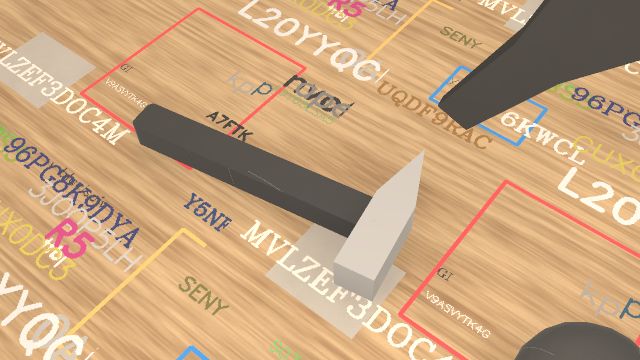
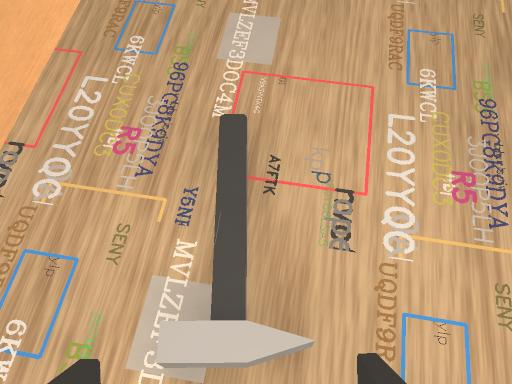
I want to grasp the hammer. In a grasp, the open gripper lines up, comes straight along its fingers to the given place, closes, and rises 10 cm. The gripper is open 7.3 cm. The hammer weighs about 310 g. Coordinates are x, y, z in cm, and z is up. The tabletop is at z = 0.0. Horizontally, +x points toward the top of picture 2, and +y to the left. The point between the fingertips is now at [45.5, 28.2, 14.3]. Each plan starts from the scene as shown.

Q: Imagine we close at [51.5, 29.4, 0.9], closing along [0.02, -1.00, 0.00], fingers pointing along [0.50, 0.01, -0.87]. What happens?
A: It's held firmly, and lifts cleanly.

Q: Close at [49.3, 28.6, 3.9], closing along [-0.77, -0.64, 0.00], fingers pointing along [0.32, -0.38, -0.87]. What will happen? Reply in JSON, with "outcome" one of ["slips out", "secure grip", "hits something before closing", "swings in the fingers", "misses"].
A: {"outcome": "misses"}

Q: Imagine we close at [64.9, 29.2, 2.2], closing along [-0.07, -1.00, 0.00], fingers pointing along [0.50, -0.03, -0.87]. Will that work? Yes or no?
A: No

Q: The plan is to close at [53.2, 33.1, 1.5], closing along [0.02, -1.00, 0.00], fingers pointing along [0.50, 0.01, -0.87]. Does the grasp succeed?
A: No.

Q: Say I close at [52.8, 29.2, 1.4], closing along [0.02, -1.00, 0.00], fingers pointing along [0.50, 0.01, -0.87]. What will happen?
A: It's held firmly, and lifts cleanly.

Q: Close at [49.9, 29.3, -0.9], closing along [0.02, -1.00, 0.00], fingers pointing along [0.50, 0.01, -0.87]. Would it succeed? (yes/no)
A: no

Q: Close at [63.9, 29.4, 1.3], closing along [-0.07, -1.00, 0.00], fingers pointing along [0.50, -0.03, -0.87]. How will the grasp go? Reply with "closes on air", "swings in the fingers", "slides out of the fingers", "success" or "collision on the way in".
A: swings in the fingers

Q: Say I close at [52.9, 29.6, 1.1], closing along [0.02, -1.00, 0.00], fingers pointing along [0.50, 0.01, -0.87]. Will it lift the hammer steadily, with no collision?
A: Yes
